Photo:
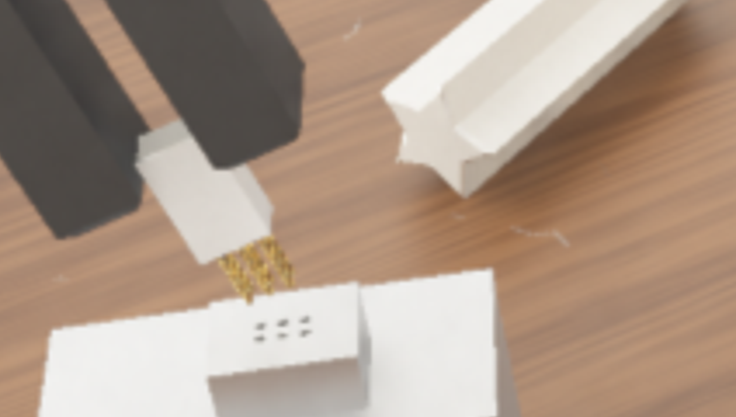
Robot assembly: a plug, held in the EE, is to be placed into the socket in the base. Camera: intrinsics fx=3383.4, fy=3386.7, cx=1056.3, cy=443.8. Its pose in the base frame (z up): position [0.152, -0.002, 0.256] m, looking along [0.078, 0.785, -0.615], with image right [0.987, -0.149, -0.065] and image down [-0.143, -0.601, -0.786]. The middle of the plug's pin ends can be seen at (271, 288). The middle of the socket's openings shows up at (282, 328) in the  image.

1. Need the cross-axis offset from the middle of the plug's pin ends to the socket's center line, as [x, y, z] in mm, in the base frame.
[0.0, 0.7, 0.0]

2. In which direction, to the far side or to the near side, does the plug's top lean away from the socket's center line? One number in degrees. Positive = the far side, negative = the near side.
6

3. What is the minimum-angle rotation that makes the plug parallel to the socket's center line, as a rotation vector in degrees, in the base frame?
[3, 17, 0]

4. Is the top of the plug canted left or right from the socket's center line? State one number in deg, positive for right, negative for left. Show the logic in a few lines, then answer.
Tip at (271, 288)
20 mm back along its center line: (181, 149)
If it were straight, that would be at (233, 139)
The difference has a component of 53.5 px left
At about 9.33 px/mm, that's 53.5 / 9.33 = 5.7 mm
Its top leans asin(5.7 / 20) = 17° that way, so its tip points right
=> -17

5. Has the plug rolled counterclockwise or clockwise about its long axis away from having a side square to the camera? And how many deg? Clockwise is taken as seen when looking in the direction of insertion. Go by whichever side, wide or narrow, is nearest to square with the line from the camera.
Unclear from this view: somewhere between 37° clockwise and 10° clockwise. A closer look or another angle would help.

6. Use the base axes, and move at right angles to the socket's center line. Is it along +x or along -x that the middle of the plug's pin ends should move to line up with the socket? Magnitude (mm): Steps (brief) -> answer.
Move right ≈ 0.1 mm, along [0.99, 0.17, 0.00]
Move to the far side ≈ 0.7 mm, along [-0.17, 0.99, 0.00]
x: 0.1 × 0.99 + 0.7 × -0.17 = 0.0 mm
=> 0.0 mm
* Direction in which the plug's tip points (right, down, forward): [0.36, 0.74, 0.57]
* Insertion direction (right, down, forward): [0.07, 0.79, 0.61]
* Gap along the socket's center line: 6.2 mm
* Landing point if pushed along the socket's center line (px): (282, 332)
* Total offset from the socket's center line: 0.8 mm
